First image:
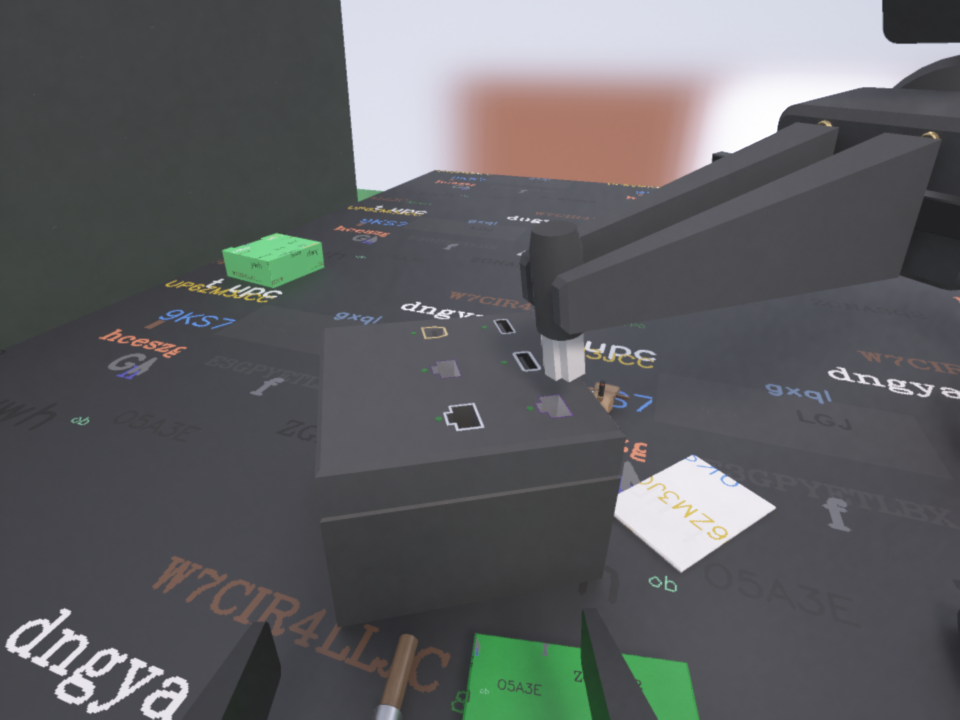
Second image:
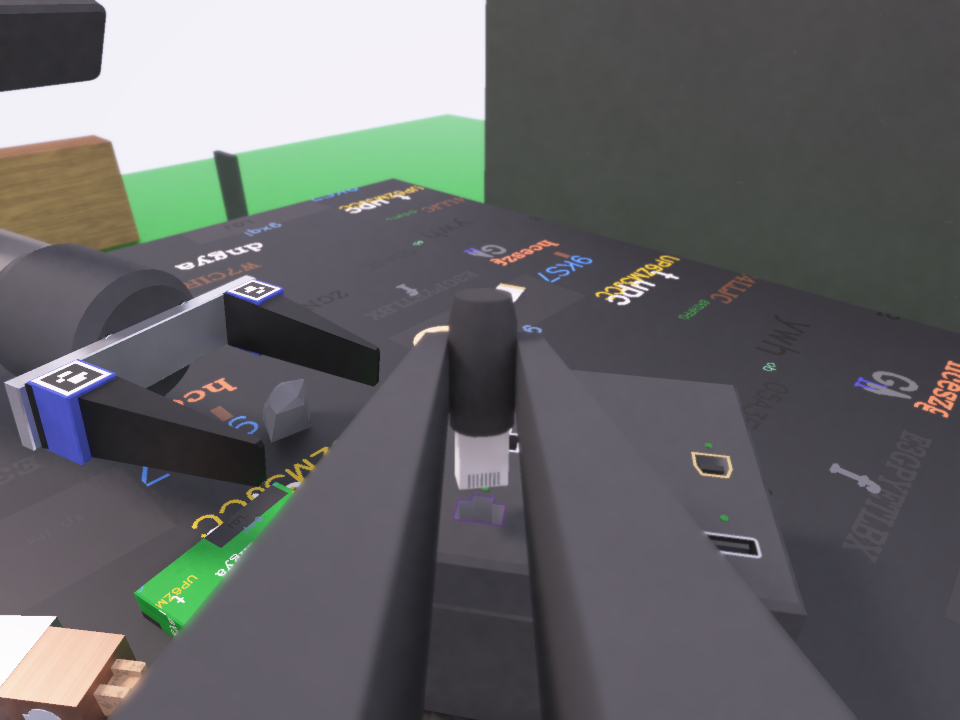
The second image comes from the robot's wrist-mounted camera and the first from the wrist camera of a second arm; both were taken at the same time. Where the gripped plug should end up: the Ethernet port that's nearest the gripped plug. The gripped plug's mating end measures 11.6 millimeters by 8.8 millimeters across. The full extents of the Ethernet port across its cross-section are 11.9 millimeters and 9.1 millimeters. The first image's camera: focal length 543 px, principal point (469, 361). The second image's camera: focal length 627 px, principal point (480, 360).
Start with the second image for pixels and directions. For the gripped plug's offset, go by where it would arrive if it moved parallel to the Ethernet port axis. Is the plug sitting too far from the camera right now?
No

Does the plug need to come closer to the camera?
No.

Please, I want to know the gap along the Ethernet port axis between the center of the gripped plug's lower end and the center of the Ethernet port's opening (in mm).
12

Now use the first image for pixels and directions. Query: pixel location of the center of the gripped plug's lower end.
(564, 370)

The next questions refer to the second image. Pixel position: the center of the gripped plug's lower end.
(481, 480)

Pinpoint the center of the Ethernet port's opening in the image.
(479, 511)

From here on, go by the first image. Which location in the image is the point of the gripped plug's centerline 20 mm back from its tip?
(560, 314)

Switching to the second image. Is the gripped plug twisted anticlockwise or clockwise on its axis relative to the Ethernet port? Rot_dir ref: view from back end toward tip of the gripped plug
Anticlockwise

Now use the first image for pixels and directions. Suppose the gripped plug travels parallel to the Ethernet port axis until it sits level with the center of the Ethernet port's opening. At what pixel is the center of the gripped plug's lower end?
(560, 404)

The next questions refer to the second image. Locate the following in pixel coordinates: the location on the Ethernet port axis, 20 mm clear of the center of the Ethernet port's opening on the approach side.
(479, 450)

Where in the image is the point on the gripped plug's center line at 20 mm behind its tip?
(481, 404)

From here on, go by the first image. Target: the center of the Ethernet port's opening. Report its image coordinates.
(555, 406)

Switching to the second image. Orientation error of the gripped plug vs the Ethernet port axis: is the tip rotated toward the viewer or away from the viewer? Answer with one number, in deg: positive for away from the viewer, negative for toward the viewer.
-10

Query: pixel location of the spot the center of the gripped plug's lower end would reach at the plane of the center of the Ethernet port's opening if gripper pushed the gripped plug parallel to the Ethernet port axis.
(480, 518)

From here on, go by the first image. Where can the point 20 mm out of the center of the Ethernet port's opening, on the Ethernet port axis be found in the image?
(561, 350)

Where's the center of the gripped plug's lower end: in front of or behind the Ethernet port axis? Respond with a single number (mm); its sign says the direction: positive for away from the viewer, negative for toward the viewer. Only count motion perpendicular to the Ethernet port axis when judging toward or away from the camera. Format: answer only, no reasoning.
1

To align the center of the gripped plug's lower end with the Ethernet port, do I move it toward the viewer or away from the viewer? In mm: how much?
1 mm toward
